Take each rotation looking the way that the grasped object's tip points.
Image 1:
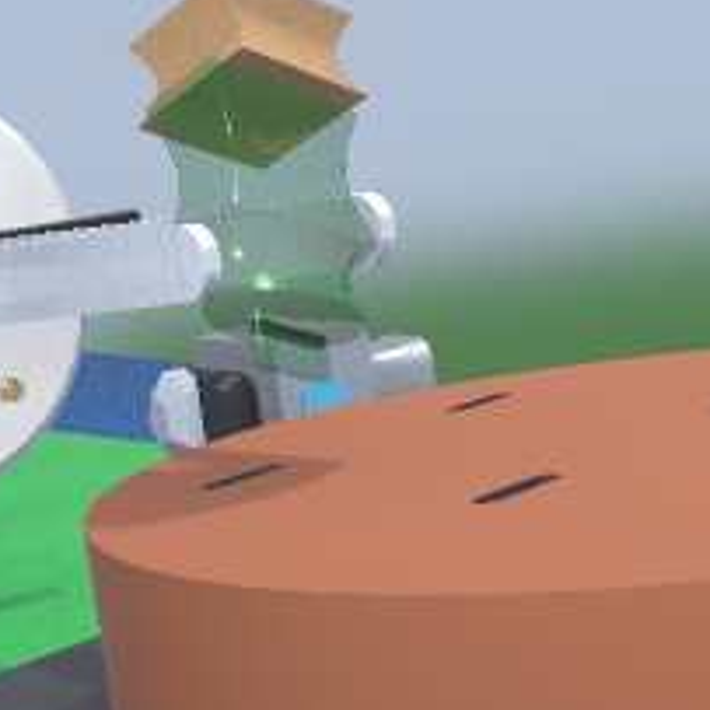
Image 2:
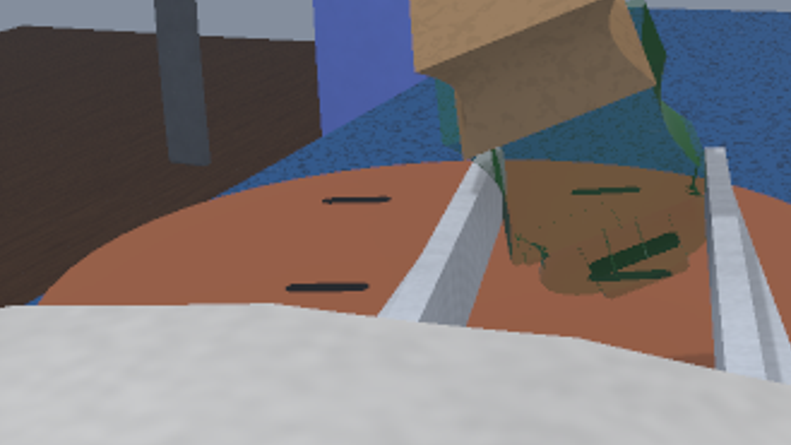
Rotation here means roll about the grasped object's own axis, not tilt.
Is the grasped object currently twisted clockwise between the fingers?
no
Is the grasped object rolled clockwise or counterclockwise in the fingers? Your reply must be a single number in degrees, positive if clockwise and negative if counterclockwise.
-13
